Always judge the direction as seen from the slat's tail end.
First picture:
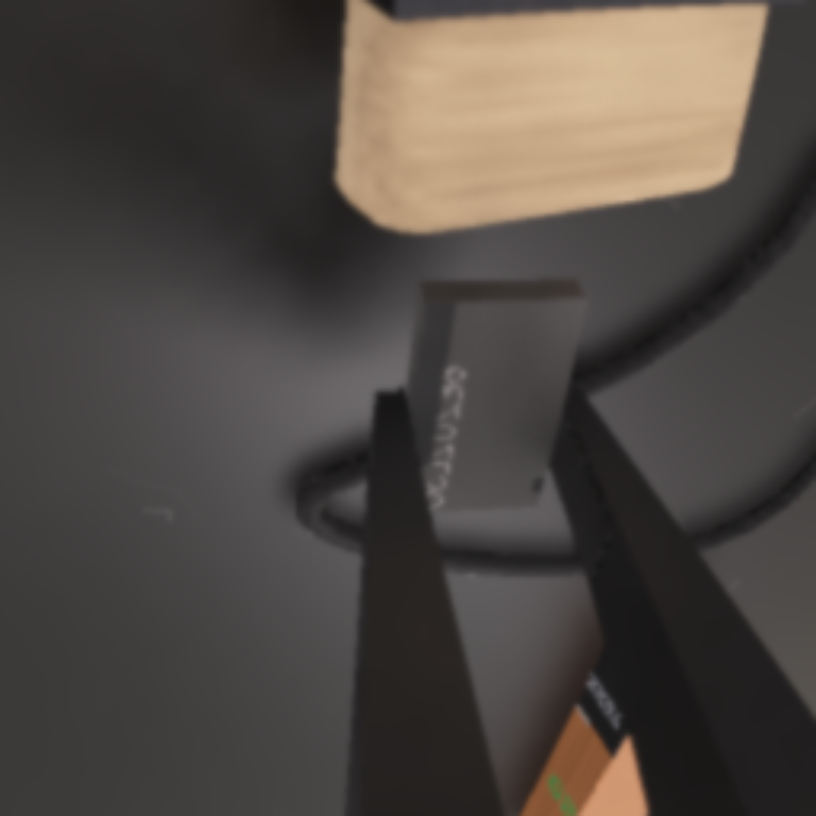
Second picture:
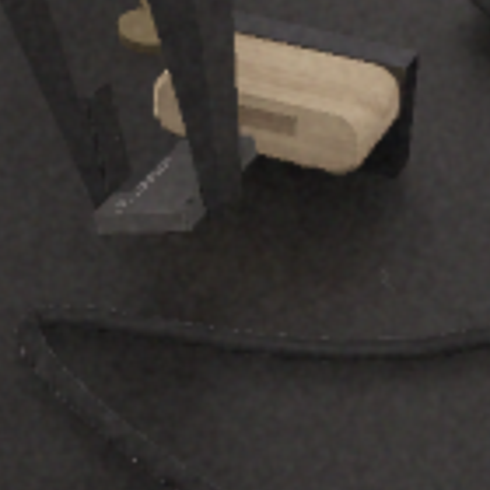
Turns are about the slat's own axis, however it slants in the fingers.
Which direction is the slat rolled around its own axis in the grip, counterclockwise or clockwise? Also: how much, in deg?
0 degrees
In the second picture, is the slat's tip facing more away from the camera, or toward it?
Away
